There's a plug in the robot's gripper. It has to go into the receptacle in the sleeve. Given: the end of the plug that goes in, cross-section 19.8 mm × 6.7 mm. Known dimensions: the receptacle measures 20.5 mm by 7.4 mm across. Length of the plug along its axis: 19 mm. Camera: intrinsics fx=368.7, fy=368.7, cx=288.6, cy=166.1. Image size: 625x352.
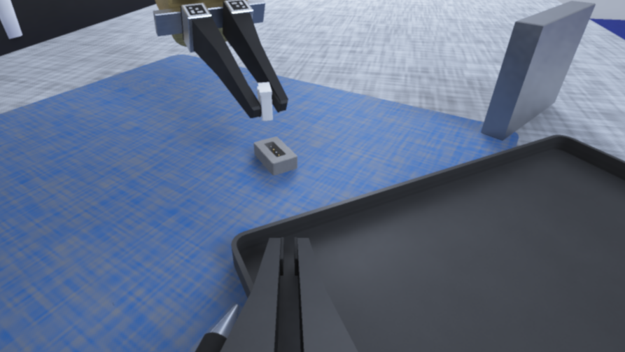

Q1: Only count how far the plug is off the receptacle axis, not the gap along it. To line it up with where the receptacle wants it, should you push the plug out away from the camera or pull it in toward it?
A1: Push out
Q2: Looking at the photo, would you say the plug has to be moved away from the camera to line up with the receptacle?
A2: Yes
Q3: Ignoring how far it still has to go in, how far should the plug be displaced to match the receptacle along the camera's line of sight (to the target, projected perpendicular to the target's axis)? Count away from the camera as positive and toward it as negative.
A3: +2 mm
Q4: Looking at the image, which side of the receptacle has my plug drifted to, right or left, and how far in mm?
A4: Left, 4 mm
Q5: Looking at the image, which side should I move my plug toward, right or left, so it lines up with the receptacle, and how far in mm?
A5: Right, 4 mm
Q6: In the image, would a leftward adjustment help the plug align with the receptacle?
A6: No
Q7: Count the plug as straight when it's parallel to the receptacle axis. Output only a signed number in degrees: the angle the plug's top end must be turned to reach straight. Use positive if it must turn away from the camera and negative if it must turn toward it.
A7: -6
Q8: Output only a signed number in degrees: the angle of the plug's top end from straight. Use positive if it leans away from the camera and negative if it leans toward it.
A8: 6
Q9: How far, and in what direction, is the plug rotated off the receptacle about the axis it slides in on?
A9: 21 degrees clockwise
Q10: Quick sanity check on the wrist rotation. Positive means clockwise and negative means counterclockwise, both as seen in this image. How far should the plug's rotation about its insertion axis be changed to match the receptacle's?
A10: -21°
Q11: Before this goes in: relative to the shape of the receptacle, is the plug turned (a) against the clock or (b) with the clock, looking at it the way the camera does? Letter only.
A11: b
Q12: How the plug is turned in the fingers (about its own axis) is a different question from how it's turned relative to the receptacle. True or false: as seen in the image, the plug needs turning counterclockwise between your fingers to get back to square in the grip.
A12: True
